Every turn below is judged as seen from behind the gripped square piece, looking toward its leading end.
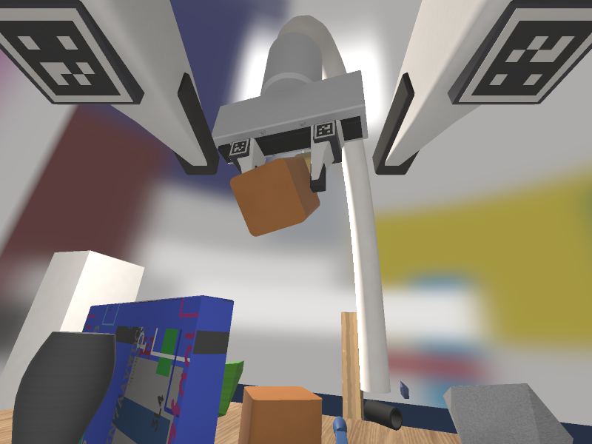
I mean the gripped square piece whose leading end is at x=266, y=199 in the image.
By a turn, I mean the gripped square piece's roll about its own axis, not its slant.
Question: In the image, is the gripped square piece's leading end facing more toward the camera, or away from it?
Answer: Toward
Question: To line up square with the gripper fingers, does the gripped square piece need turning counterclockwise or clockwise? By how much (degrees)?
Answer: Counterclockwise, 12 deg
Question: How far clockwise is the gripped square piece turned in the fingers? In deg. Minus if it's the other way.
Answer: +12
